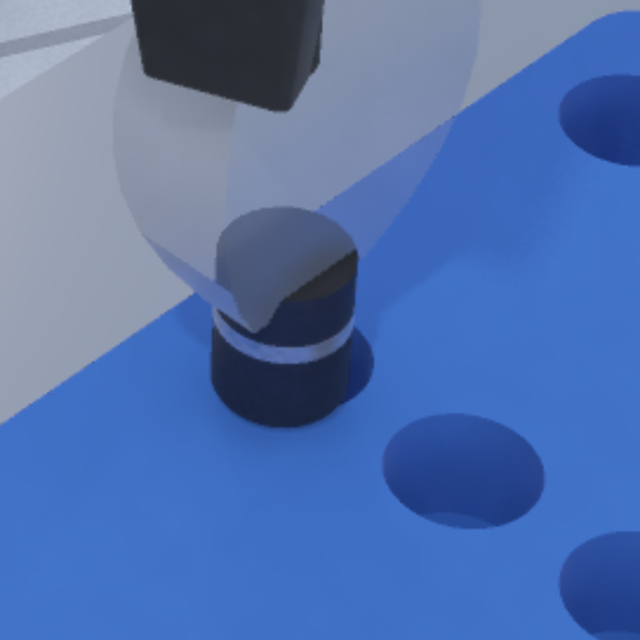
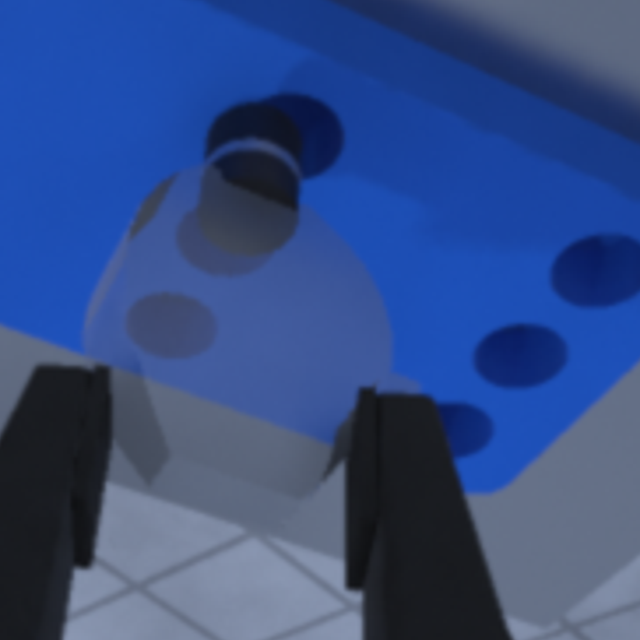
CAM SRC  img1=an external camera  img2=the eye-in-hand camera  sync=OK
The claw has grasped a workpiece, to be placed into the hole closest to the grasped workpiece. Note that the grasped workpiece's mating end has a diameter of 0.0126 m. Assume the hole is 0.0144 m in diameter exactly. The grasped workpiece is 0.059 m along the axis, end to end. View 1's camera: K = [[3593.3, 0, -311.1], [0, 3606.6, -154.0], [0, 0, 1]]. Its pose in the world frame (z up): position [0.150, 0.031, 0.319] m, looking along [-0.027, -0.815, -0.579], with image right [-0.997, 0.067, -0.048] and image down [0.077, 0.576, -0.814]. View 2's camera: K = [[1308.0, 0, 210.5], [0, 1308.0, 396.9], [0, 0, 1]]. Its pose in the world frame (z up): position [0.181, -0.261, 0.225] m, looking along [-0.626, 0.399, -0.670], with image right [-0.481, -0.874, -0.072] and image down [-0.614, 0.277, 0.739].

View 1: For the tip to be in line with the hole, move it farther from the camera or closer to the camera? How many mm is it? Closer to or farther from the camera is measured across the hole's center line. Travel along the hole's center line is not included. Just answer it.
4.5 mm farther
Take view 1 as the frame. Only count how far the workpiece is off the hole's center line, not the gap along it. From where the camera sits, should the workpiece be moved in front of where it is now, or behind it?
behind
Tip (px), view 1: (278, 381)
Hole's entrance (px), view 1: (296, 357)
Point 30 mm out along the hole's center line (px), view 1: (313, 108)
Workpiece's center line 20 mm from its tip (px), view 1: (289, 217)
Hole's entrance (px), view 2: (290, 138)
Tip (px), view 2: (254, 140)
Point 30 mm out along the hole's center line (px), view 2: (282, 294)
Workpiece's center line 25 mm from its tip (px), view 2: (243, 267)
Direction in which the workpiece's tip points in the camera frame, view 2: [0.07, -0.74, 0.67]
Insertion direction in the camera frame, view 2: [0.07, -0.74, 0.67]
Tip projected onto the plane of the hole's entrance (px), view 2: (254, 135)
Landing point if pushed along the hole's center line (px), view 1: (278, 389)
